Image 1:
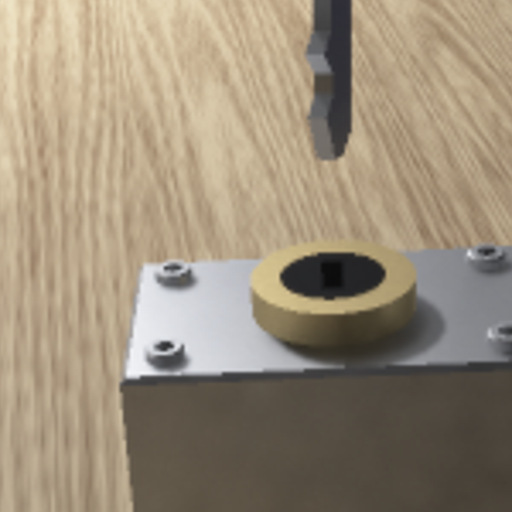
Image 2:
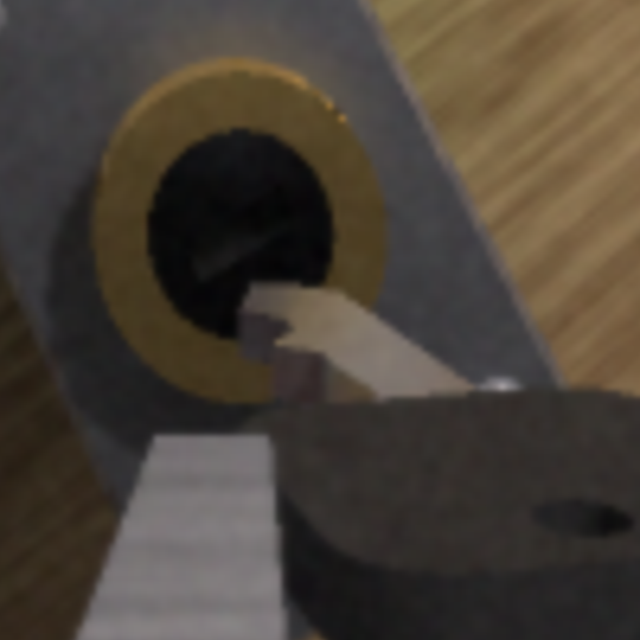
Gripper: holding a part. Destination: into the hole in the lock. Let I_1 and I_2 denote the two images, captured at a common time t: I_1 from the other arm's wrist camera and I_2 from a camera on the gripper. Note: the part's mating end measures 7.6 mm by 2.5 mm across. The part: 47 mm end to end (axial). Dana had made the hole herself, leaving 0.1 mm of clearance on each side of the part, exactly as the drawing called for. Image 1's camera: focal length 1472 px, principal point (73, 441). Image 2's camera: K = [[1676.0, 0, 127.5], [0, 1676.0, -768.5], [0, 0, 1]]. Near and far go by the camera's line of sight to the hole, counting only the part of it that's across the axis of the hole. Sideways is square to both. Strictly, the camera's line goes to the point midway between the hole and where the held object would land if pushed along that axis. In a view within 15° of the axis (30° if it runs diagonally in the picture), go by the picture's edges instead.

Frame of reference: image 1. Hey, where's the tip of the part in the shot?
(329, 158)
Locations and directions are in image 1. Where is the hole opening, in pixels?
(332, 275)
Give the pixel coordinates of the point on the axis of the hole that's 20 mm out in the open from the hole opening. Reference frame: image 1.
(329, 129)
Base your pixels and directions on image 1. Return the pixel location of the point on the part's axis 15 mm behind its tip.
(328, 34)
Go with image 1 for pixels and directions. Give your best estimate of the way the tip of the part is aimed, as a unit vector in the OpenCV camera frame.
[0.08, 0.93, 0.36]
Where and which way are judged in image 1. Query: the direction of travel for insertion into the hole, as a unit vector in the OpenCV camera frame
[0.11, 0.84, 0.53]
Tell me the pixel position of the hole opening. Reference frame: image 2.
(240, 233)
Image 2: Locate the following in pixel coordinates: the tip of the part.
(268, 308)
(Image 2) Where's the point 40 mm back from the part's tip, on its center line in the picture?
(550, 542)
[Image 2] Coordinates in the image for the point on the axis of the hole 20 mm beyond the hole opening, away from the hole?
(274, 331)
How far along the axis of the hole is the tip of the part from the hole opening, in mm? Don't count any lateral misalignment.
16 mm
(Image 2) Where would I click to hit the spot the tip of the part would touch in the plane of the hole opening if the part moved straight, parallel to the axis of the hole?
(241, 231)
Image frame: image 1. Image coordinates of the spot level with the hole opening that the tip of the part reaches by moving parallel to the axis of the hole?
(332, 274)
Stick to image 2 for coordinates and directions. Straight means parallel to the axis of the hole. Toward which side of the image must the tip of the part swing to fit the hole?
Right
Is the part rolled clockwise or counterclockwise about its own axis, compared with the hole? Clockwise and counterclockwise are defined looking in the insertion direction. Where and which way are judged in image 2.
clockwise
